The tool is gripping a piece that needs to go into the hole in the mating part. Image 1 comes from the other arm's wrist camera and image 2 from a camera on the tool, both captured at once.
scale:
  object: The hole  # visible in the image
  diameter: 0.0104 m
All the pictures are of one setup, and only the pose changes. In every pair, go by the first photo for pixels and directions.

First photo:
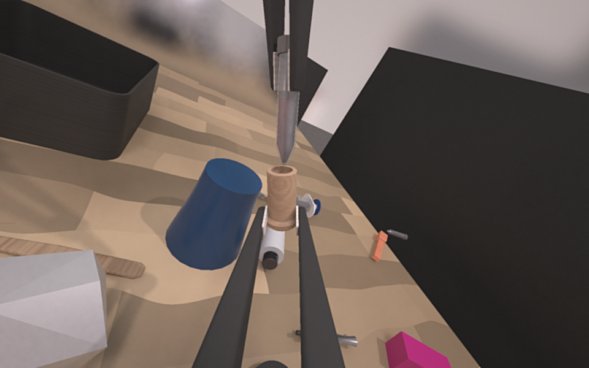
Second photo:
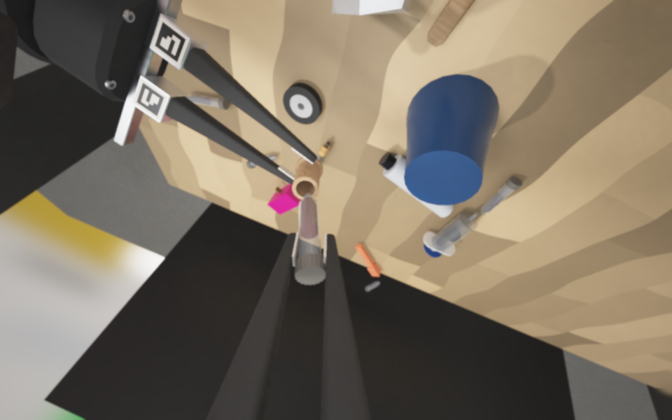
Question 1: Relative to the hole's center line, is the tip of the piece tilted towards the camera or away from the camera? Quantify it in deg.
8.4° towards

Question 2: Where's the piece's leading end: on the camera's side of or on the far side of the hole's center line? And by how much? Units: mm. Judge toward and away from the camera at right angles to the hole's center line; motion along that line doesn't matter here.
3 mm to the far side
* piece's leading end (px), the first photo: (284, 164)
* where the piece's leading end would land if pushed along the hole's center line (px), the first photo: (284, 167)
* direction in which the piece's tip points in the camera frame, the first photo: [-0.07, 0.96, 0.25]
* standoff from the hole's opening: 2 mm

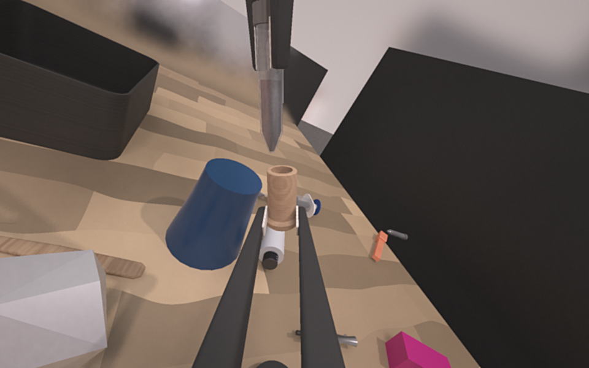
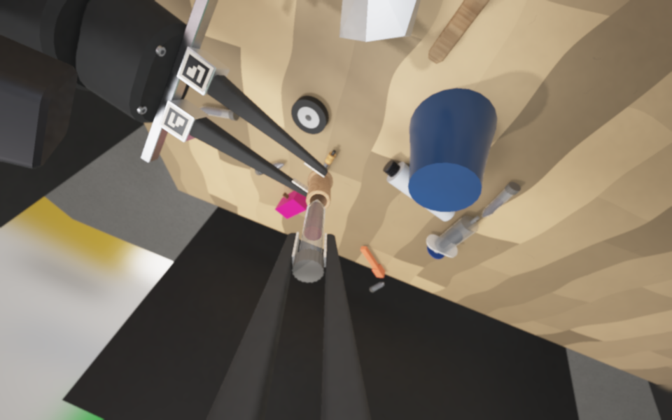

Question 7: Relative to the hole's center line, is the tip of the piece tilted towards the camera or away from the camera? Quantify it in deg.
0.7° away

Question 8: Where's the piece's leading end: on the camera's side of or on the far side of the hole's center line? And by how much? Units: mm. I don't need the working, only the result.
3 mm to the camera's side
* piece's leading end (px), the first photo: (271, 152)
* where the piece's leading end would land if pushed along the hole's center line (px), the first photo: (272, 171)
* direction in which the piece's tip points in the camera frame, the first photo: [-0.03, 0.91, 0.41]
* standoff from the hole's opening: 9 mm
